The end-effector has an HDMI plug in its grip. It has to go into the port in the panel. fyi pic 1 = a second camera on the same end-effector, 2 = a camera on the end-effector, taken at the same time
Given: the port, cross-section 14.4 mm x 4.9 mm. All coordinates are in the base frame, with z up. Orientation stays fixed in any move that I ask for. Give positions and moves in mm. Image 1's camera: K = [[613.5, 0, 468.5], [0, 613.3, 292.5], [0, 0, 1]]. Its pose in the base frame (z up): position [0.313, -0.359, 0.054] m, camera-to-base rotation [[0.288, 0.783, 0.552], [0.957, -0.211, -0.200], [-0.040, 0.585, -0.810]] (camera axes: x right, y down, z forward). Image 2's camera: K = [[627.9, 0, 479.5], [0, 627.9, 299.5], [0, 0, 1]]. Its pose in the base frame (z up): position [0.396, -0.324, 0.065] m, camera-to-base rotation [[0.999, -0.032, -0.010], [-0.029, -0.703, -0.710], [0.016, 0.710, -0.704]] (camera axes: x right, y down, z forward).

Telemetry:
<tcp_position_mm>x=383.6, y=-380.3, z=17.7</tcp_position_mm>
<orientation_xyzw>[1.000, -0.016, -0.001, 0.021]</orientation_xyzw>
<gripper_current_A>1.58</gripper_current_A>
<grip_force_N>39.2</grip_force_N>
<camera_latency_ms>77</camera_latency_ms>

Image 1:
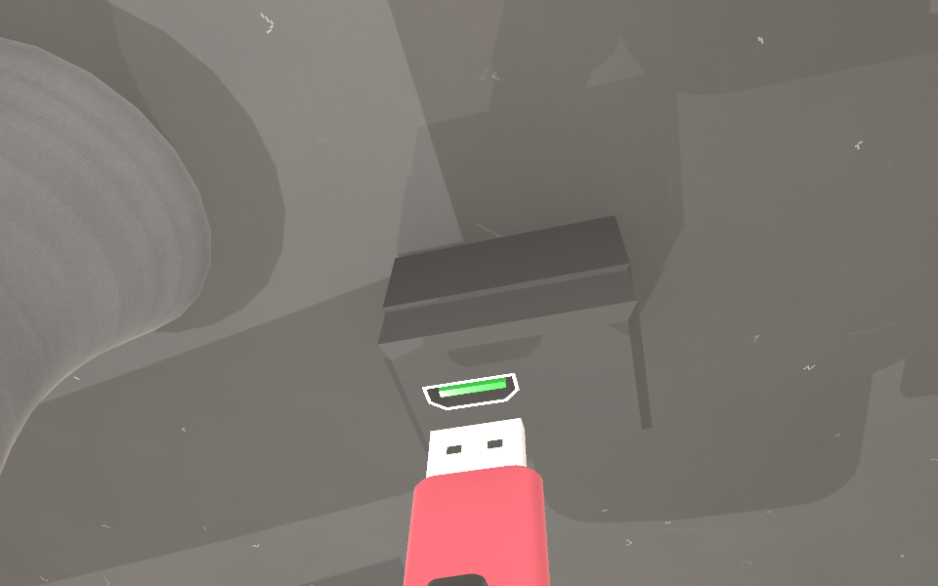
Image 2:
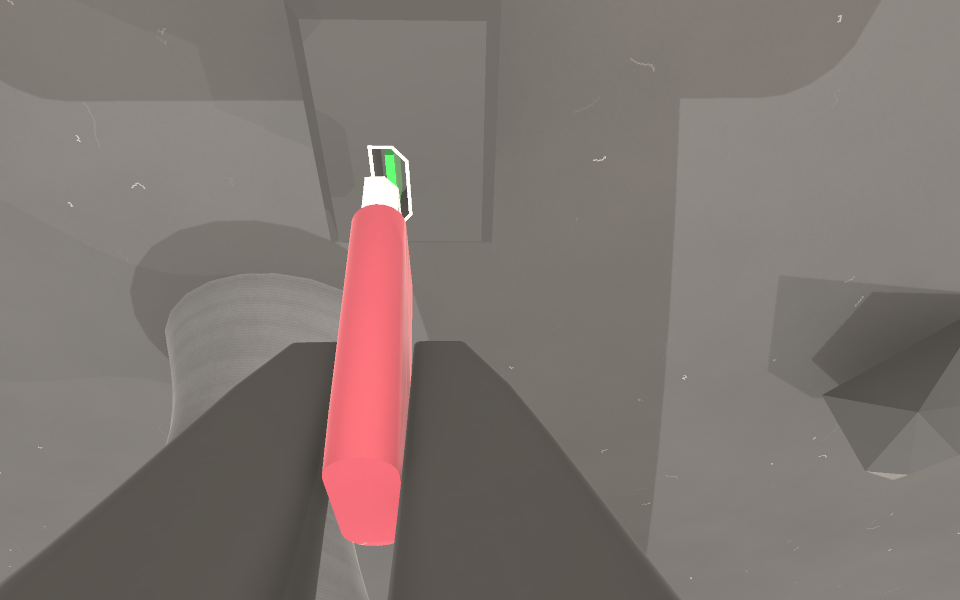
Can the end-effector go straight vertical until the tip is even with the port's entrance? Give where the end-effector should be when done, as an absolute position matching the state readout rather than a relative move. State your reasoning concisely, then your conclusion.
Now at x=383.6, y=-380.3, z=17.7
Move by x=0.0, y=0.0, z=-8.7
x: 383.6 + 0.0 = 383.6
y: -380.3 + 0.0 = -380.3
z: 17.7 - 8.7 = 9.0
Answer: x=383.6, y=-380.3, z=9.0
